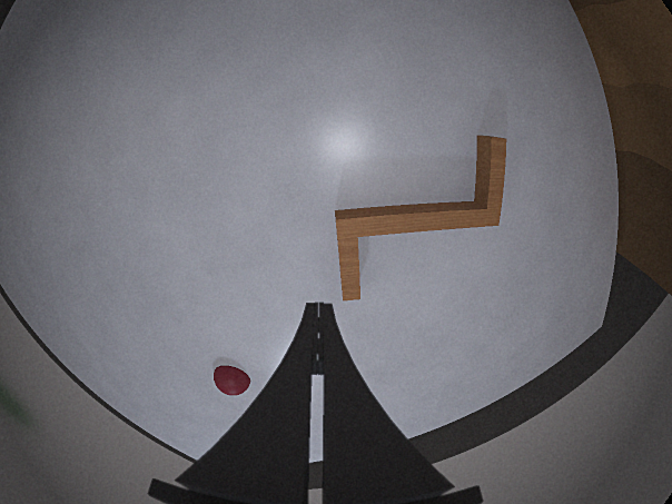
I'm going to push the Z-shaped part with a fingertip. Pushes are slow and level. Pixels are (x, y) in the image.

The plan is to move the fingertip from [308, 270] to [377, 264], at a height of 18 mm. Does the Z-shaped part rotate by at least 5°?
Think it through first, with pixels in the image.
In the image, it goes mostly right.
The center of mass is at [422, 217].
The push's line passes below the center of mass.
Pushing right, below the center of mass, turns it counterclockwise.
Answer: Yes
